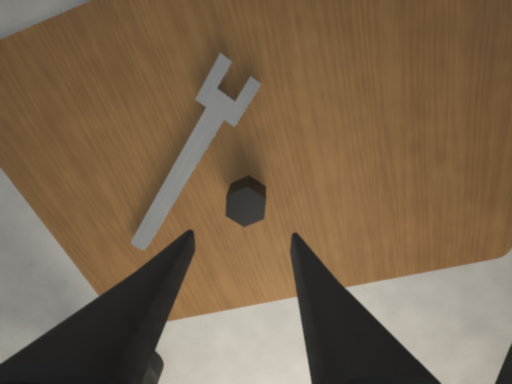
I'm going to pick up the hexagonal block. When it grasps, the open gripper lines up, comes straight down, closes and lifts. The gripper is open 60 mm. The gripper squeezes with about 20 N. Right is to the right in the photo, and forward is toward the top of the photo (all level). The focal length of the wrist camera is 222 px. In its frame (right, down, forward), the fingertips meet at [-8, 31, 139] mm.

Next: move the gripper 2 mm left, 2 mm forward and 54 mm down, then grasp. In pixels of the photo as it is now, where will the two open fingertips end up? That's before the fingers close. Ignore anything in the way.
[210, 200] and [281, 202]

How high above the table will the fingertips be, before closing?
17 mm

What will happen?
It's held firmly, and lifts cleanly.

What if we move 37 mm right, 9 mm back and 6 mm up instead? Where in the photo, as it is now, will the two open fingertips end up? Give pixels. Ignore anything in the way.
[253, 258] and [351, 261]

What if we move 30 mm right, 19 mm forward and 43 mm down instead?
[246, 187] and [324, 189]
